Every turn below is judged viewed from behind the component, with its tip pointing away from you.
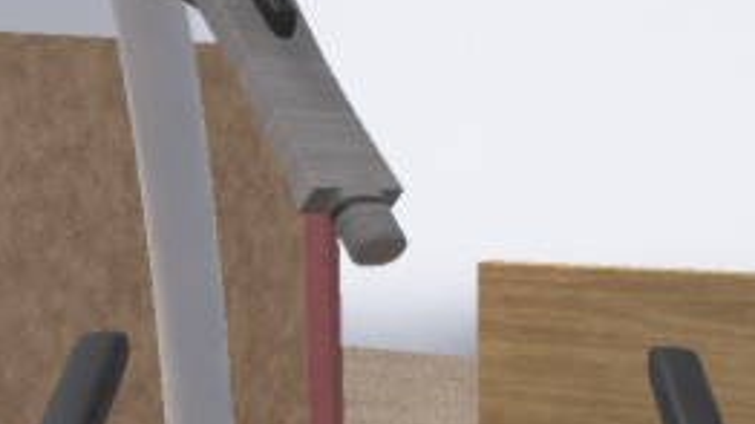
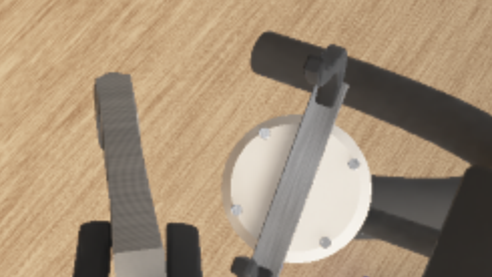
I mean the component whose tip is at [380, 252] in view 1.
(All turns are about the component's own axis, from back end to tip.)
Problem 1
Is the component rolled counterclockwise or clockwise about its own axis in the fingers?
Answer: Counterclockwise
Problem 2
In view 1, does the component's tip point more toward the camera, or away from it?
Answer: Toward
